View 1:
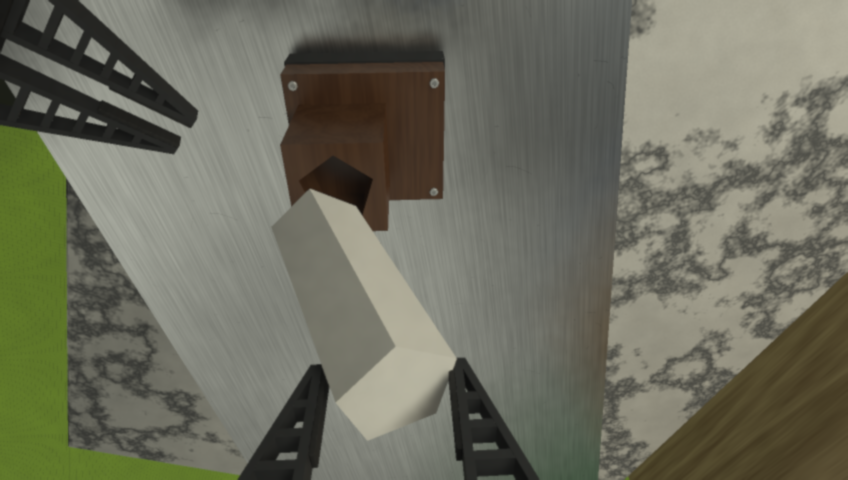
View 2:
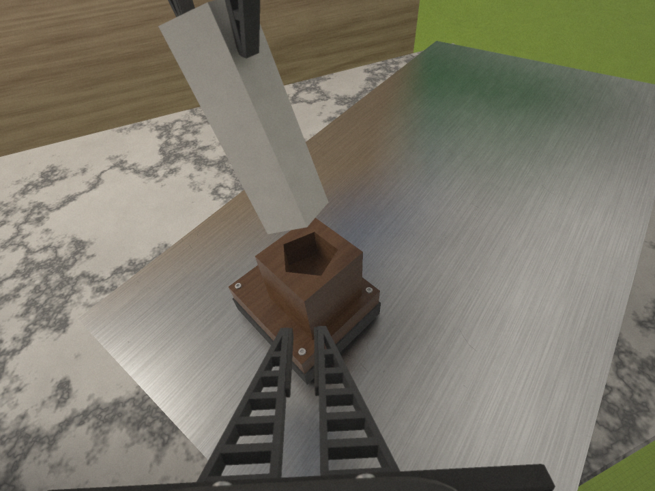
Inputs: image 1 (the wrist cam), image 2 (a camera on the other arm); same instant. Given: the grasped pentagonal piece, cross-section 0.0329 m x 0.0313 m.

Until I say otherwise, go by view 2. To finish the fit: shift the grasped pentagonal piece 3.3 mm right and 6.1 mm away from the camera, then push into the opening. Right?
Not yet. Swing the grasped pentagonal piece's rear end 13° right and 18° toward the camera, pivoting on its tip. Then make that move, and guide it straight in.
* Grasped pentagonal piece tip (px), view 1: (316, 228)
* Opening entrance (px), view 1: (337, 190)
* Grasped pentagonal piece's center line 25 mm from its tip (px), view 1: (334, 263)
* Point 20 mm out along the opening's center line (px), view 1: (332, 213)
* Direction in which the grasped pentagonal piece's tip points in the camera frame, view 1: [-0.41, -0.51, 0.76]
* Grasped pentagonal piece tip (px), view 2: (295, 214)
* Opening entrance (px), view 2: (308, 254)
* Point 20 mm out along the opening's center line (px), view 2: (304, 231)
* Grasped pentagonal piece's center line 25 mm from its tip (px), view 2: (274, 168)
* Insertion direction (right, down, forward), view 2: [0.06, 0.64, 0.77]
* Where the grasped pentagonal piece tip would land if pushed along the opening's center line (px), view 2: (304, 263)
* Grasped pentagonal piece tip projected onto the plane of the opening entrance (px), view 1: (328, 178)

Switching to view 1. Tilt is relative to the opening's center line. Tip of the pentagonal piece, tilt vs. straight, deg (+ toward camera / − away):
-8°
